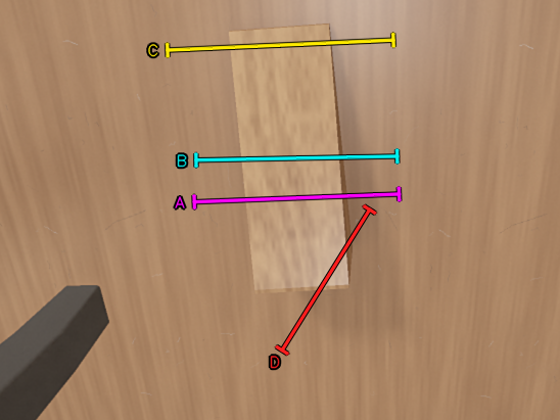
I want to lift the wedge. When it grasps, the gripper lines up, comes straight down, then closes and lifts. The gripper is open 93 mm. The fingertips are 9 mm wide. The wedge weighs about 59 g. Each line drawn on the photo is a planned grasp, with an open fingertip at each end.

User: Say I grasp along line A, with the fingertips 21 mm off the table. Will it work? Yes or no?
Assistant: Yes
